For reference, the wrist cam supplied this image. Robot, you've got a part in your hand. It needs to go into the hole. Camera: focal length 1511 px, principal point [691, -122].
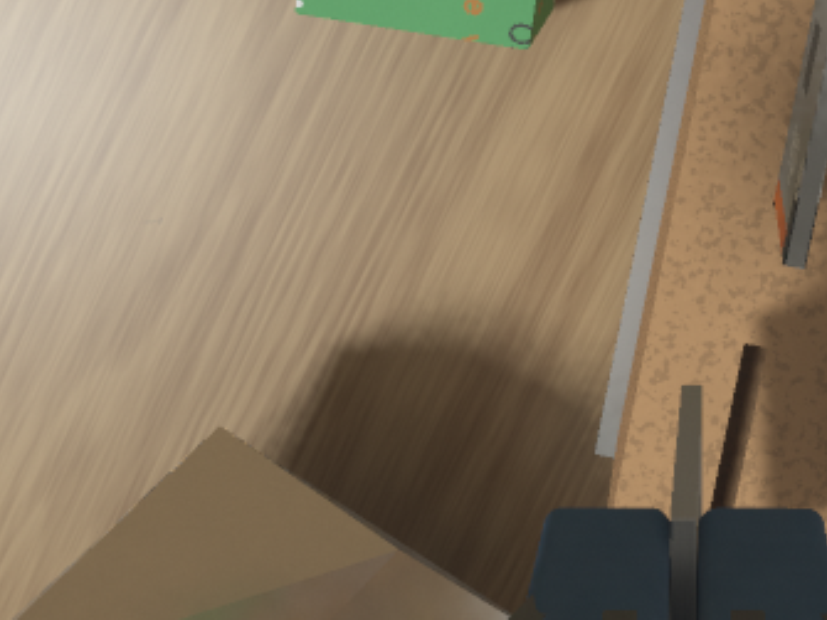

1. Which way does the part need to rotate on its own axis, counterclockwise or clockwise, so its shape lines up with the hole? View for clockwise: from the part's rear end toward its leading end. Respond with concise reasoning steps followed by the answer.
Across its leading end, its midline runs from [680, 506] to [702, 506]
Matched to the hole, that would run from [681, 504] to [701, 508]
So it's rolled about 11° counterclockwise
So: Clockwise
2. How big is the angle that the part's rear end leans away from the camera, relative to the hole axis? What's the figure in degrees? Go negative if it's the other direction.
-5
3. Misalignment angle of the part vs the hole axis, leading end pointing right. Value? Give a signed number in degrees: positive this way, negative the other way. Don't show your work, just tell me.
0
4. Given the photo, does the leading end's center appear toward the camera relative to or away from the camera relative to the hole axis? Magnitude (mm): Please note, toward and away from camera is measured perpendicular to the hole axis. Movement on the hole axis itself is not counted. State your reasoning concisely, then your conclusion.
Leading end at [691, 506], hole at [733, 454]
Gap along the axis ≈ 12.9 mm
Pushed straight in, it lands at [693, 446]
Its miss has a component of 7.0 px toward the camera
Scale that way ≈ 9.0 px/mm
Offset = 7.0 / 9.0 = 0.8 mm
So: 0.8 mm toward
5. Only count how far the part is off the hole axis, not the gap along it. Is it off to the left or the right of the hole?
left
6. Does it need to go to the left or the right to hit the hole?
right
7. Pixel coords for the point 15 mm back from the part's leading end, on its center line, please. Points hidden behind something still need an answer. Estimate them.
[687, 575]
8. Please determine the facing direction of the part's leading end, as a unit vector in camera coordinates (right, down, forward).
[0.02, 0.01, 1.00]
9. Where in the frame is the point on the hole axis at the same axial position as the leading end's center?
[735, 514]
